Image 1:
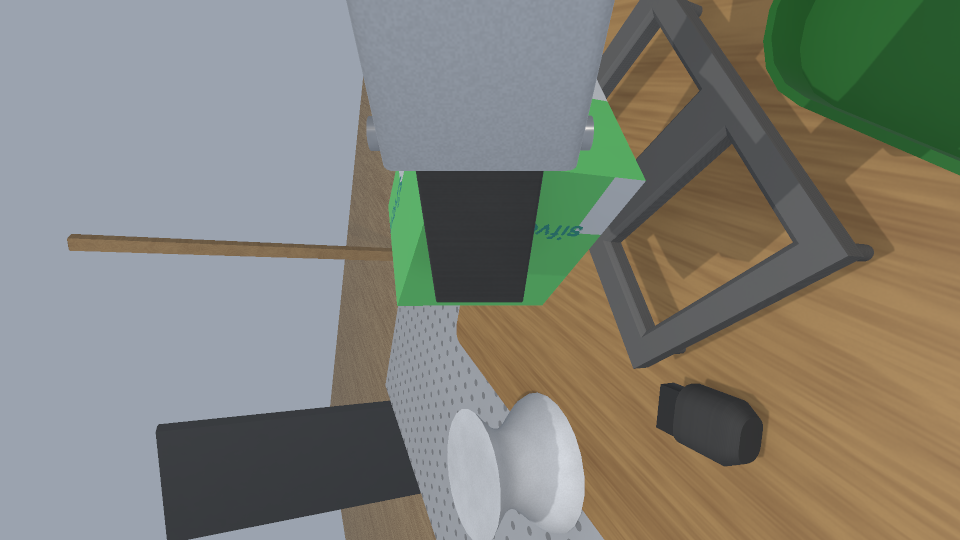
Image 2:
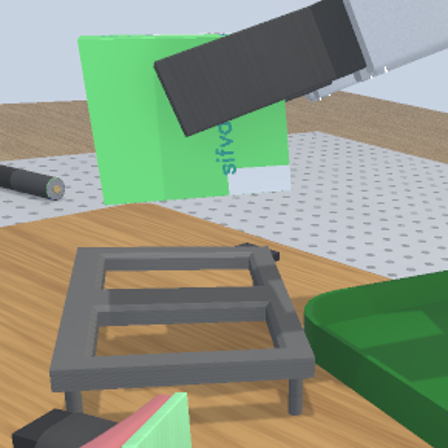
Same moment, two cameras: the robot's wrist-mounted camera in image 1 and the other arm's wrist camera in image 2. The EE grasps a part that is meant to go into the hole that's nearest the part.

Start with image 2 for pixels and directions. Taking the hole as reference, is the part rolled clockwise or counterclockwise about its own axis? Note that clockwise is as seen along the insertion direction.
Counterclockwise
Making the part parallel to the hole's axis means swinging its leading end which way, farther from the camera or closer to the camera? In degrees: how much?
3° farther
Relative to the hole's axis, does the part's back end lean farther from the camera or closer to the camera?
Farther
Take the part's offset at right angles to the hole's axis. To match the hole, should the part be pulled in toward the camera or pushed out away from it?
Pulled in
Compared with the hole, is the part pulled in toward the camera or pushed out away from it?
Pushed out
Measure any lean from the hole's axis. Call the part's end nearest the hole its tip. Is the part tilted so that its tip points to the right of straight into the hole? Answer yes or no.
yes
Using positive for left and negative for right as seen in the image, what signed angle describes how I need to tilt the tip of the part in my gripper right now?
5°
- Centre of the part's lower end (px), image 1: (566, 202)
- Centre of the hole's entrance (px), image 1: (679, 241)
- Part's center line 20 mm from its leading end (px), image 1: (506, 197)
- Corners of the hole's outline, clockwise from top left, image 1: (607, 241), (722, 134), (788, 241), (642, 331)
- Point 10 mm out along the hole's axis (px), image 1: (658, 240)
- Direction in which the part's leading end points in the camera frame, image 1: [0.94, 0.02, 0.34]
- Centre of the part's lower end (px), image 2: (195, 186)
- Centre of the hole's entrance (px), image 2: (186, 326)
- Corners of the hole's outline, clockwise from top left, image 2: (97, 307), (265, 302), (280, 345), (91, 354)
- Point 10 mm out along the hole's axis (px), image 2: (185, 300)
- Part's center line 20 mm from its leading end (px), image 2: (188, 126)
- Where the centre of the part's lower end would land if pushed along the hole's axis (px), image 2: (199, 316)
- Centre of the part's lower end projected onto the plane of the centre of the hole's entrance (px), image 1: (679, 214)
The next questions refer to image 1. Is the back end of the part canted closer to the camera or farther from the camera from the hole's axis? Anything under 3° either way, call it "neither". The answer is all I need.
Farther
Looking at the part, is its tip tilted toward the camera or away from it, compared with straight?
toward
